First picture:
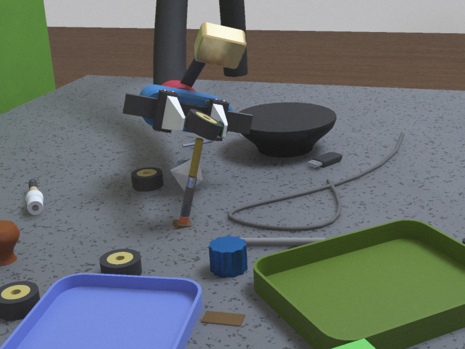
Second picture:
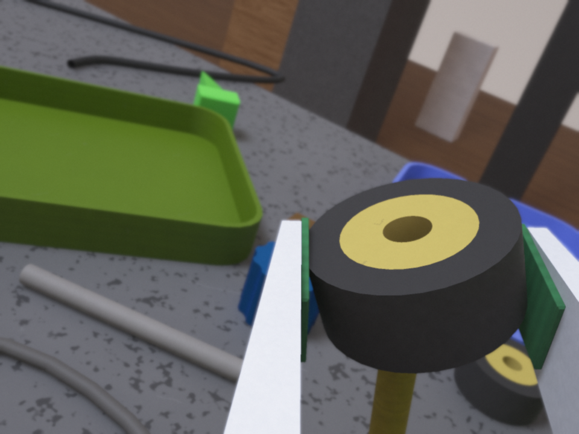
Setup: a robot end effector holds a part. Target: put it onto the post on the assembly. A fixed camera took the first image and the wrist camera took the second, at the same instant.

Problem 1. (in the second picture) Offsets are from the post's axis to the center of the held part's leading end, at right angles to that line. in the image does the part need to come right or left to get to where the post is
left
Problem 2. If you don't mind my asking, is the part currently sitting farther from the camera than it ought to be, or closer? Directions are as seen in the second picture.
closer
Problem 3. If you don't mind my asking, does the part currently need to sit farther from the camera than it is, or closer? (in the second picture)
farther
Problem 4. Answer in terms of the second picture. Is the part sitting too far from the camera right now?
No
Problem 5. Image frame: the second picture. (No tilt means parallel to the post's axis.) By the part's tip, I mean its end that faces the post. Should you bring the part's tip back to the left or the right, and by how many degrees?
The left, 15.7°
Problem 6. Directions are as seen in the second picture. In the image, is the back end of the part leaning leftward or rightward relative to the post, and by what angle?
Leftward, 15.7°
